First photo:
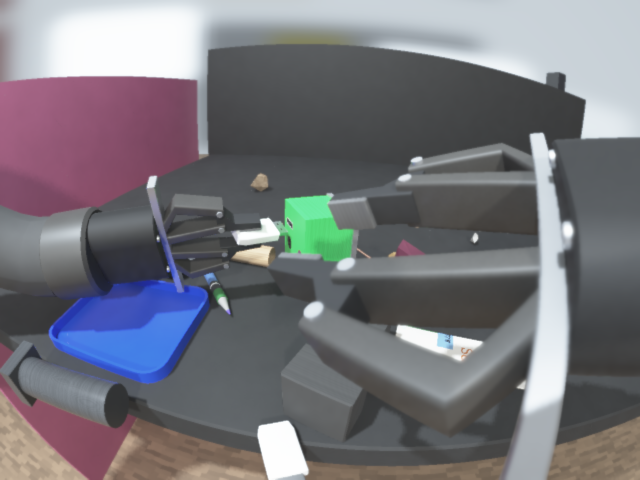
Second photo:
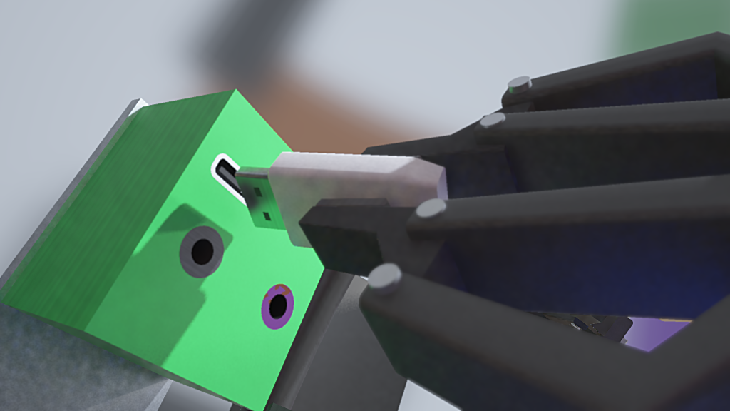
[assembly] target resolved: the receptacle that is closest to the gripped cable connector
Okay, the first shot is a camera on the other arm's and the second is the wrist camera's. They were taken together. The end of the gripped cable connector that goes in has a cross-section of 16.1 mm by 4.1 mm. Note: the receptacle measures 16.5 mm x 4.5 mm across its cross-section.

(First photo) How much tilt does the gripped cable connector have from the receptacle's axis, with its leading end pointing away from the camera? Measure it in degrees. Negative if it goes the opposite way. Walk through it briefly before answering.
If it were straight, the gripped cable connector would be seen about 75° from end-on
It's seen about 60° from end-on
Its rear end leans 75 - 60 = 15° towards the camera, so its leading end points away from the camera
=> 15

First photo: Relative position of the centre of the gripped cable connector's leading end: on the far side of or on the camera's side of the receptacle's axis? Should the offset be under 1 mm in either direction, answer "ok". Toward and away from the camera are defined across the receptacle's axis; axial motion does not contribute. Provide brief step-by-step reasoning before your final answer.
The first photo: leading end at (283, 227), receptacle at (289, 223)
The second photo: leading end at (248, 197), receptacle at (240, 184)
Let g be the gap along the axis, d the offset away from the first photo's camera, and s the offset downward in the first photo
s ≈ 3.5 mm
In the first photo it looks 5.8 mm out along the axis: 0.96 g + 0.28 d = 5.8
In the second photo it looks 1.8 mm out along the axis: 0.64 g - 0.75 d - 0.17 s = 1.8
Solving: g = 5.6 mm, d = 1.6 mm
=> Far side

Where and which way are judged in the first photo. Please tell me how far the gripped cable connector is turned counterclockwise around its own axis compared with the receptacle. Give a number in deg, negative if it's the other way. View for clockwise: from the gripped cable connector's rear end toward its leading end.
-18

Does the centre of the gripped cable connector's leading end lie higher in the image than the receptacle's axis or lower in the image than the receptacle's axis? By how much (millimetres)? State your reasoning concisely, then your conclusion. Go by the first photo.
Leading end at (283, 227), receptacle at (289, 223)
Gap along the axis ≈ 5.6 mm
Pushed straight in, it lands at (289, 227)
Its miss has a component of 4.0 px down in the image
Scale that way ≈ 1.13 px/mm
Offset = 4.0 / 1.13 = 3.5 mm
=> Lower, 3.5 mm
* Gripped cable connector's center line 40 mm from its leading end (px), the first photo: (241, 233)
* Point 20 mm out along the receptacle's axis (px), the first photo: (267, 225)
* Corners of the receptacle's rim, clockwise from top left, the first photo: (287, 217), (292, 224), (292, 229), (287, 222)
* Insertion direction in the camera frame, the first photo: [0.92, -0.12, 0.36]
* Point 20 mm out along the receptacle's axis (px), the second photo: (300, 183)
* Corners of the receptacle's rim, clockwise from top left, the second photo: (221, 155), (265, 196), (257, 211), (212, 171)
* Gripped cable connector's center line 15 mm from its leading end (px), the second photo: (305, 202)
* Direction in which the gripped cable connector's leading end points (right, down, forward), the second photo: [-0.93, -0.07, 0.37]
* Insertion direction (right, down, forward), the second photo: [-0.80, -0.01, 0.60]
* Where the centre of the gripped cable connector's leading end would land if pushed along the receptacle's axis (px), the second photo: (233, 197)

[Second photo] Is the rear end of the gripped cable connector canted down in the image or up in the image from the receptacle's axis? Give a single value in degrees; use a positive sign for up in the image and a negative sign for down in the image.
-4
